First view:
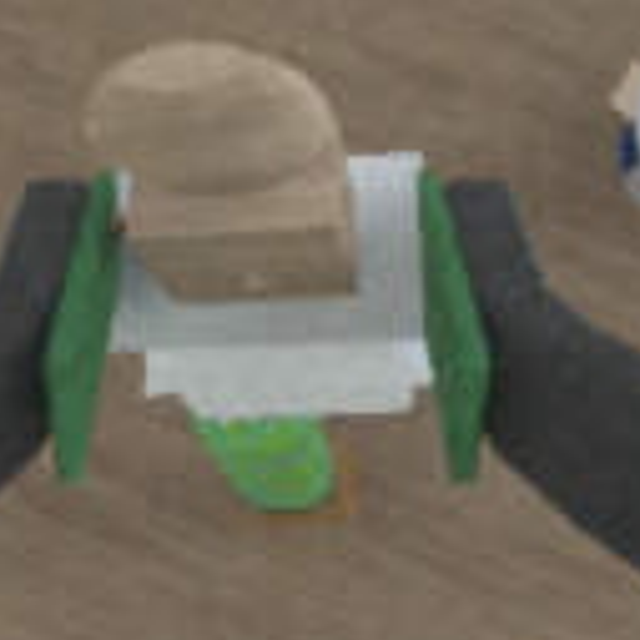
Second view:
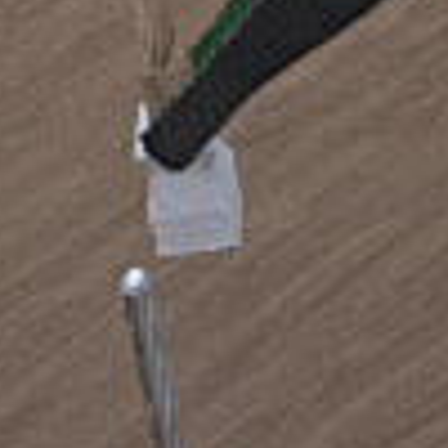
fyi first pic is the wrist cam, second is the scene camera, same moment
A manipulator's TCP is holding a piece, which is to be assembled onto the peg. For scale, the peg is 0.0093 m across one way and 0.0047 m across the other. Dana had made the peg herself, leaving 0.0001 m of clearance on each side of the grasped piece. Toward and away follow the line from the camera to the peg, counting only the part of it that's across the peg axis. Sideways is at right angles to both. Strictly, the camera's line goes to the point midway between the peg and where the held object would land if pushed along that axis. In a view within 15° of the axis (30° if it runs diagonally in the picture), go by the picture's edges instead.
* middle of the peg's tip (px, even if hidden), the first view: (161, 231)
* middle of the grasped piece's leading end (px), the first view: (302, 336)
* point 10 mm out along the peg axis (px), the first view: (139, 188)
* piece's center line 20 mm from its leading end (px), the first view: (265, 253)
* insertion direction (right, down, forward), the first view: [0.12, 0.35, 0.93]
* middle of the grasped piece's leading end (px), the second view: (200, 228)
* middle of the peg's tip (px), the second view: (134, 277)
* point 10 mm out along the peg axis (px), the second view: (123, 225)
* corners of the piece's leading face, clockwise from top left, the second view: (162, 209), (242, 199), (240, 247), (157, 257)
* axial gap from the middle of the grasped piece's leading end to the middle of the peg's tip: 2 mm
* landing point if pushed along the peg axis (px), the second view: (202, 238)
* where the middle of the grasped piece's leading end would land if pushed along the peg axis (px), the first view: (304, 343)
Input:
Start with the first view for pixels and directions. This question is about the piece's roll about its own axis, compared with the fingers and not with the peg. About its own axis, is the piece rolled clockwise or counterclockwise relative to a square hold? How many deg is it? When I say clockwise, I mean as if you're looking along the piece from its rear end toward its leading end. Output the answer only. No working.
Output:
1 degree clockwise
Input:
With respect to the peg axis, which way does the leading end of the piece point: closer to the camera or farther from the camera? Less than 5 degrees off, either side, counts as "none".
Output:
none
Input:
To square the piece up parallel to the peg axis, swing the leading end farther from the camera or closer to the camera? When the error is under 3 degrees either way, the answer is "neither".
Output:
neither
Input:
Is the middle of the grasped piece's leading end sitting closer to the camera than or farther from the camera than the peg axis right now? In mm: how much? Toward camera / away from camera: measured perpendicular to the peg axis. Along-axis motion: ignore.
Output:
16 mm closer
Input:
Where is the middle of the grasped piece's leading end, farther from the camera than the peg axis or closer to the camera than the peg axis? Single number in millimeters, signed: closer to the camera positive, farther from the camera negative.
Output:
16
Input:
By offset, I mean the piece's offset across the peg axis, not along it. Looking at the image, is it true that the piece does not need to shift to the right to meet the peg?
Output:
Yes
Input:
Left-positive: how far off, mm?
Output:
-8 mm
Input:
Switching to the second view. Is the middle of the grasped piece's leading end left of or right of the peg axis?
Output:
right
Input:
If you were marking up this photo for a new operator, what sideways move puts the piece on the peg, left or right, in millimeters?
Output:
Left, 13 mm
